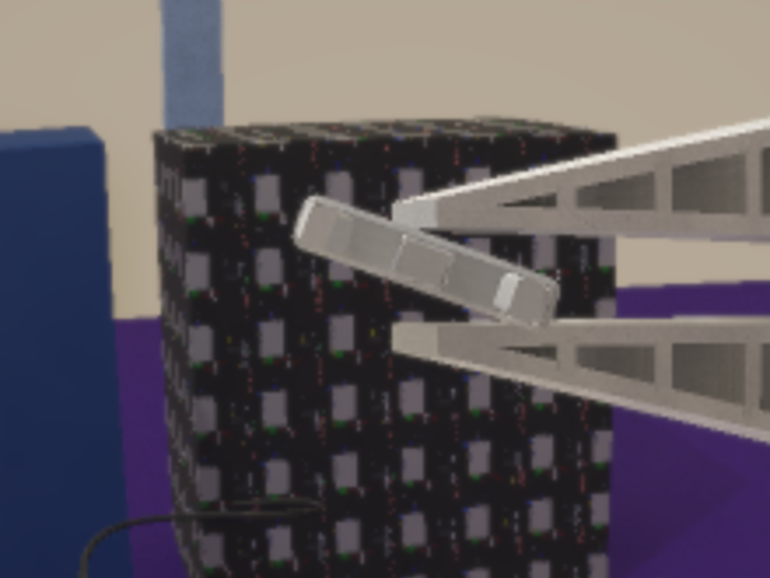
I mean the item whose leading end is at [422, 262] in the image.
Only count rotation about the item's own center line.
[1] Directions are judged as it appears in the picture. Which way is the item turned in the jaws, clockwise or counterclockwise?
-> Clockwise

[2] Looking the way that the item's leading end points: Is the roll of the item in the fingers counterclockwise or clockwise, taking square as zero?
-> Counterclockwise

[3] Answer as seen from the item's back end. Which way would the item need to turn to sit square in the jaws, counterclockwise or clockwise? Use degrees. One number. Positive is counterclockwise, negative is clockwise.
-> -20

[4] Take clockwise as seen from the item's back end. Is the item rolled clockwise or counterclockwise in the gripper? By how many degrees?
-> 20 deg counterclockwise
